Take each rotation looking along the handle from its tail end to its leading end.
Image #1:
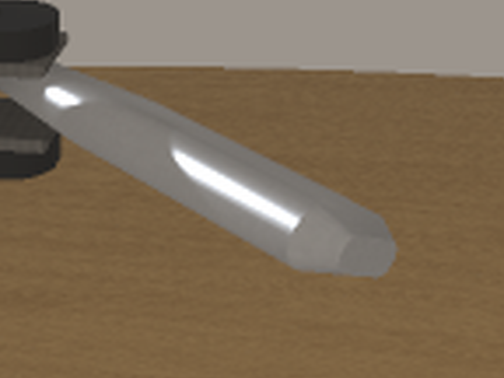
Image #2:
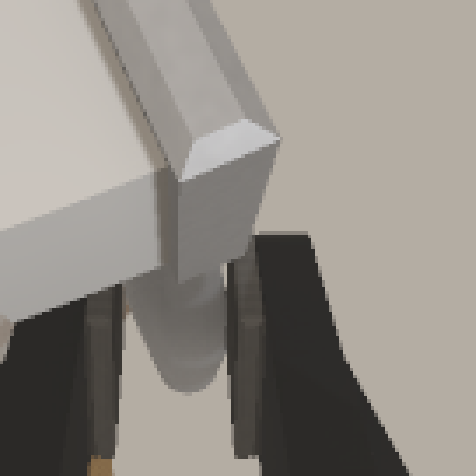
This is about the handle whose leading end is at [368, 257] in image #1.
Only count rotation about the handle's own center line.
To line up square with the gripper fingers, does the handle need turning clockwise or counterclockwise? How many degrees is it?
Clockwise, 24 degrees

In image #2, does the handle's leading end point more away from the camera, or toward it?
Away
